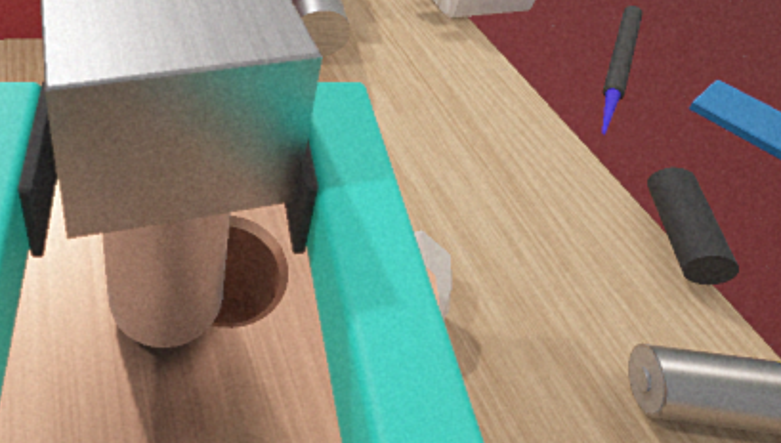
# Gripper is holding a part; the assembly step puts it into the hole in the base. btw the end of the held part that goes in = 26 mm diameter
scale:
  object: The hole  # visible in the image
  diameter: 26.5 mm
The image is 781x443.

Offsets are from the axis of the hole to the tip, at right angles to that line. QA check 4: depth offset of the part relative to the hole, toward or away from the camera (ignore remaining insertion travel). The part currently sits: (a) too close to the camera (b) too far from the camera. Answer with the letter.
a

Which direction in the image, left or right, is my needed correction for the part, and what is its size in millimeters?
Right, 14 mm
